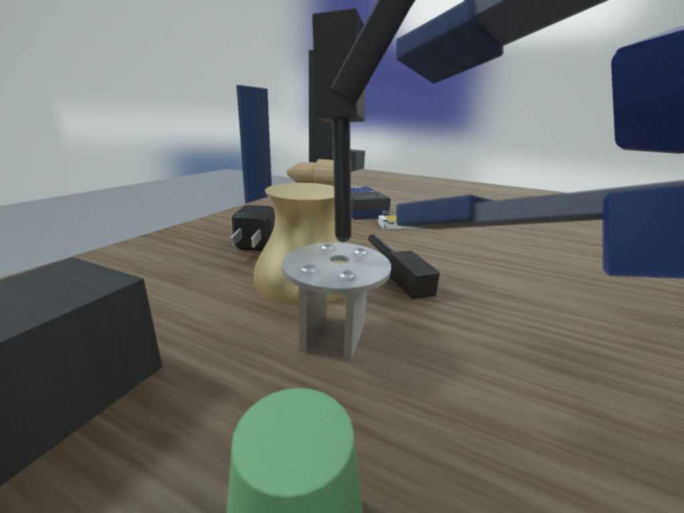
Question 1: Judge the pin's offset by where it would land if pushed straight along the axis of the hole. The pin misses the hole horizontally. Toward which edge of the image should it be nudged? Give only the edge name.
left

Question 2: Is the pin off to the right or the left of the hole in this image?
The right

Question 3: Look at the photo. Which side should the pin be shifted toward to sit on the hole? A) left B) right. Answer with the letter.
A

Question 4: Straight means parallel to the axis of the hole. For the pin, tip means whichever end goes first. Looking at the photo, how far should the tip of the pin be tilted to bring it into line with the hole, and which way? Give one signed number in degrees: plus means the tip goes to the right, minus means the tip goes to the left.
-3°

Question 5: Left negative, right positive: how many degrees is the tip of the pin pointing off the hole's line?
3°

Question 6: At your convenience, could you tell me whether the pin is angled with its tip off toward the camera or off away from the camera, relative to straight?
Toward

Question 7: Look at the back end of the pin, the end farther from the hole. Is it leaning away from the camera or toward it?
Away
